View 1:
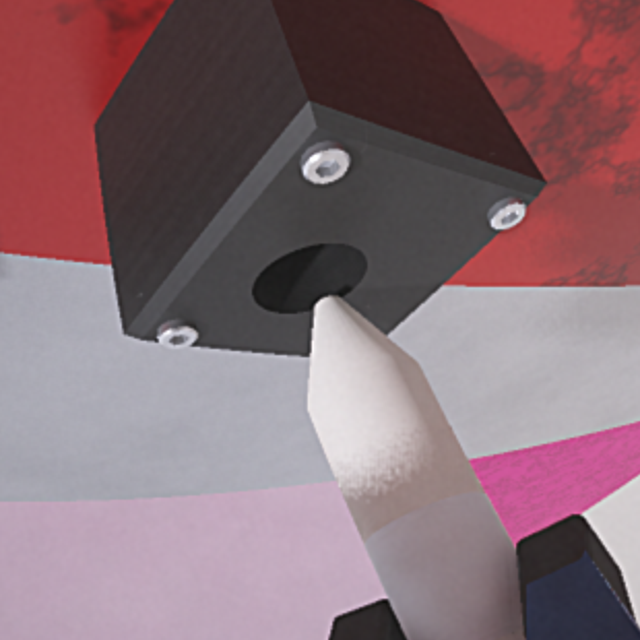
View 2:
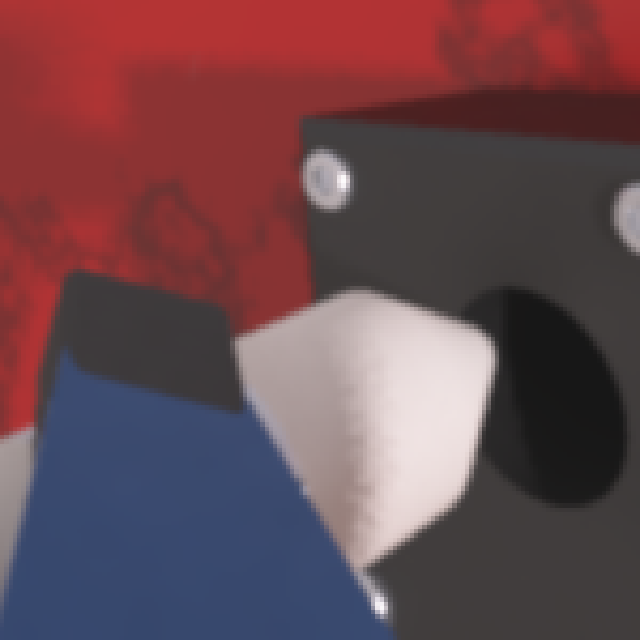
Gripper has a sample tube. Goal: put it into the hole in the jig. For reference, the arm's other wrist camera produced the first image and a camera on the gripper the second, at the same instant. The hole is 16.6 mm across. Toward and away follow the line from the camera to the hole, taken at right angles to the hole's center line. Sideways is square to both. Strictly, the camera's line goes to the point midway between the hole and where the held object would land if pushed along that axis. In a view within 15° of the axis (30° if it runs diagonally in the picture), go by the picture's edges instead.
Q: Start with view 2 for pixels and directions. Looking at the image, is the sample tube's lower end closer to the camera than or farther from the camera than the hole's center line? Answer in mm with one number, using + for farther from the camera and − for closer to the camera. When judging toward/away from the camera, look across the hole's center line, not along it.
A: 2.8
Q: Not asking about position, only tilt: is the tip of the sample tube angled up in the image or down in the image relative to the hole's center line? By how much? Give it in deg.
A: Up, 2.9 degrees
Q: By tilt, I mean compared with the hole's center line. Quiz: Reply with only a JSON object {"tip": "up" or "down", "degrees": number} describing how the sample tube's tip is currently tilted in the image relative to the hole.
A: {"tip": "up", "degrees": 2.9}
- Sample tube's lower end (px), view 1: (328, 304)
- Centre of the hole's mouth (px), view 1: (310, 280)
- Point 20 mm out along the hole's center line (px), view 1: (359, 408)
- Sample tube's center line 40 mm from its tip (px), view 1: (446, 563)
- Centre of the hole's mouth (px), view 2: (533, 393)
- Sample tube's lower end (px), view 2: (473, 351)
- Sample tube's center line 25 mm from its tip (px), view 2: (303, 445)
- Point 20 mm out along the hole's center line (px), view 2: (402, 458)
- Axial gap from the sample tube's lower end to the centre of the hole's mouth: 1.6 mm
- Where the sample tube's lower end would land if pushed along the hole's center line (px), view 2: (483, 347)
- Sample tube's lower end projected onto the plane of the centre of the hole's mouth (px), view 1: (325, 295)
